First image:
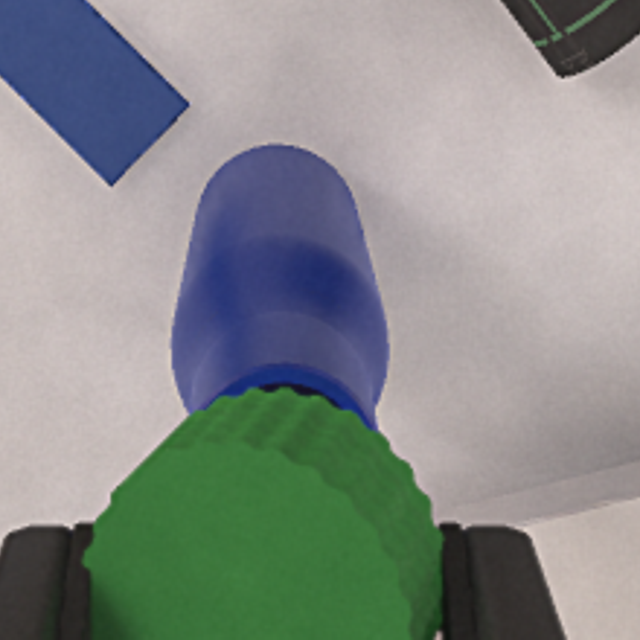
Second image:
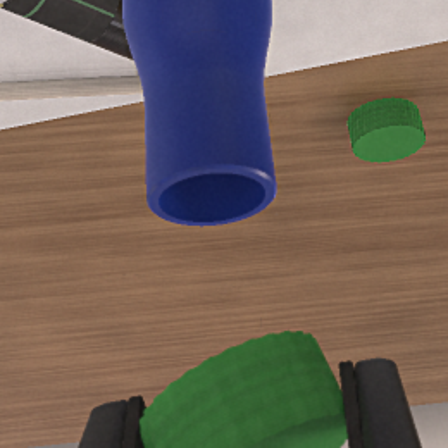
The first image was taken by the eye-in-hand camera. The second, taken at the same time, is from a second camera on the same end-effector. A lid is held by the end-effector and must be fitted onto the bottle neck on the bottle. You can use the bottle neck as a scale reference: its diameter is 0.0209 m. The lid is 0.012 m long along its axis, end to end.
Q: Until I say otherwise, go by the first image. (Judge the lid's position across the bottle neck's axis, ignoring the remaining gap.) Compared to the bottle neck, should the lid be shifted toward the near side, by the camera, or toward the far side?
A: Toward the far side, 3.7 mm.
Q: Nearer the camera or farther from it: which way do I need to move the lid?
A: Farther from it.
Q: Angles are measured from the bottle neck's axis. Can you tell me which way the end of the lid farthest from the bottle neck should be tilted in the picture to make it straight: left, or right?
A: Right
